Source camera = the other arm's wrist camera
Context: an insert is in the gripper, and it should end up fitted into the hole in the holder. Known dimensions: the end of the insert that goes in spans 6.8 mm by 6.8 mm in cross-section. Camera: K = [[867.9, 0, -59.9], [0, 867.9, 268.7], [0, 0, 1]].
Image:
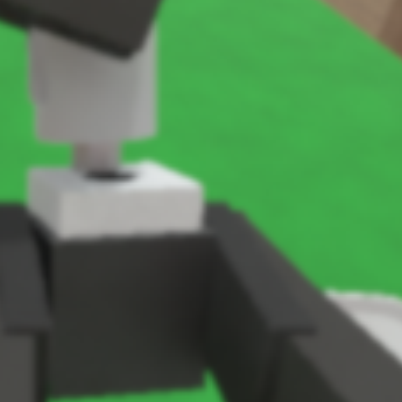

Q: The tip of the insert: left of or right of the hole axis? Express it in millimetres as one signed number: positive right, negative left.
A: -2
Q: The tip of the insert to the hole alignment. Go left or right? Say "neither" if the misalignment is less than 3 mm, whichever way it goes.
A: neither
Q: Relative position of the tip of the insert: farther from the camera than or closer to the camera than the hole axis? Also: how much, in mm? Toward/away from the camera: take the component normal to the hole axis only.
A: Hard to tell from this view: somewhere between 4 mm closer and 9 mm farther. I'd look again from closer, or from another side.
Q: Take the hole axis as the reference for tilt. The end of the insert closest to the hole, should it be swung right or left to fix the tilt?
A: It should be swung left.
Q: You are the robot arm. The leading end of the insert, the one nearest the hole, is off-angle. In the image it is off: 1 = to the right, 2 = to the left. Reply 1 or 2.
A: 1
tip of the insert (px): [95, 169]
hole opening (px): [110, 176]
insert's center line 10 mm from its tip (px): [94, 101]
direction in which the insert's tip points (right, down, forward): [0.07, 0.97, 0.25]
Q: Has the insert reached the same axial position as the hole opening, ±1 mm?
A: yes
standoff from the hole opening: 1 mm
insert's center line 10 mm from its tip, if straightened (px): [97, 101]
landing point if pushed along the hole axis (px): [95, 173]
